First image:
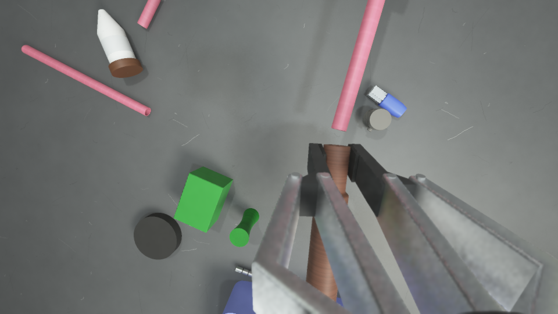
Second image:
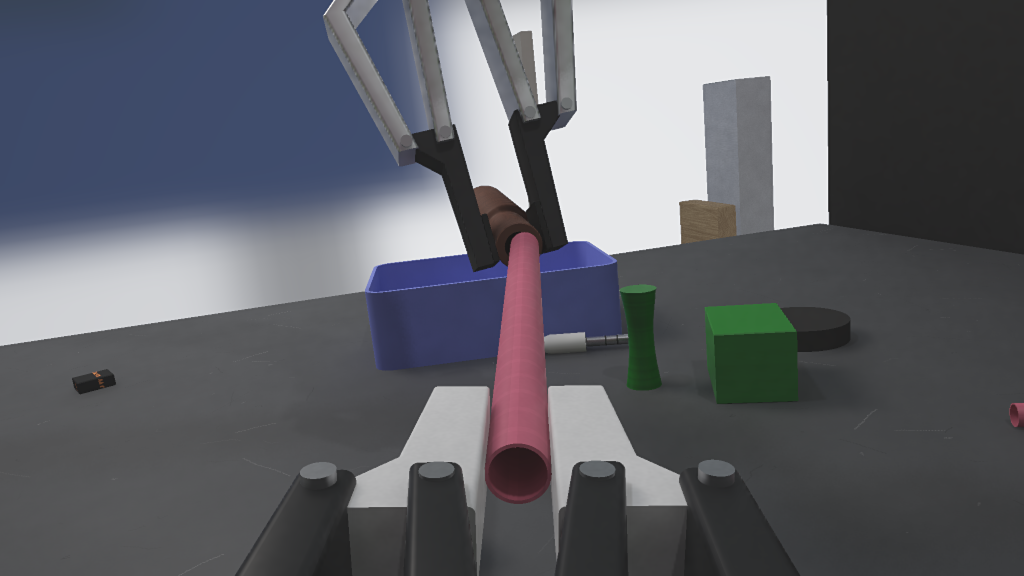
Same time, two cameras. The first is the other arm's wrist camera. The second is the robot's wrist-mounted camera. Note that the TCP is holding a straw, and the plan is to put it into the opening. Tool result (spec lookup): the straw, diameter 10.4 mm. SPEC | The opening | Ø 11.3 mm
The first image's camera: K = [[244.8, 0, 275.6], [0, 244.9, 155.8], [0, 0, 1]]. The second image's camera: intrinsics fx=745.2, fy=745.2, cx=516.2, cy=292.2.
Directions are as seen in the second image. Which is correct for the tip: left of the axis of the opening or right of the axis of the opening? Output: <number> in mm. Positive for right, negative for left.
0

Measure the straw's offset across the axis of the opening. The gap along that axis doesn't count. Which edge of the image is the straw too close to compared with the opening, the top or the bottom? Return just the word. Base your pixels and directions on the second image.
top

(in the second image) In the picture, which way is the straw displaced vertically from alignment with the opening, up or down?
Up

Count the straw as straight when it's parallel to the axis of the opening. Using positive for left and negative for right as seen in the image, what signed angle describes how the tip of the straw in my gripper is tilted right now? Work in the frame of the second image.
-10°

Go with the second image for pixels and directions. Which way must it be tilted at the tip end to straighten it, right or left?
left

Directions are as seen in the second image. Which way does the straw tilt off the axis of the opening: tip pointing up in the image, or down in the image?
up

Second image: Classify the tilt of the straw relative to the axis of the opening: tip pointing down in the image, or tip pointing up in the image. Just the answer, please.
up
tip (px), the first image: (338, 129)
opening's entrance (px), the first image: (337, 145)
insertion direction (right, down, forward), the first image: [-0.08, 0.99, 0.12]
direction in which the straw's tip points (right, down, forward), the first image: [-0.25, 0.96, 0.13]
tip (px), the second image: (524, 246)
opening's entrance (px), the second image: (519, 246)
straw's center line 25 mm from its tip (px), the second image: (524, 261)
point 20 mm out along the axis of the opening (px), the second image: (528, 256)
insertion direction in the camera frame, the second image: [-0.16, -0.24, 0.96]
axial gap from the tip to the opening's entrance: 11 mm
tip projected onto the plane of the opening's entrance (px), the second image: (519, 241)
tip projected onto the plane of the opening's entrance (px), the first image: (336, 145)

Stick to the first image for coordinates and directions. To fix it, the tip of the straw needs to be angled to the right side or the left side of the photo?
It needs to be angled to the right side.

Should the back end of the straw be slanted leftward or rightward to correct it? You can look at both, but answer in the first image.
It should be slanted leftward.
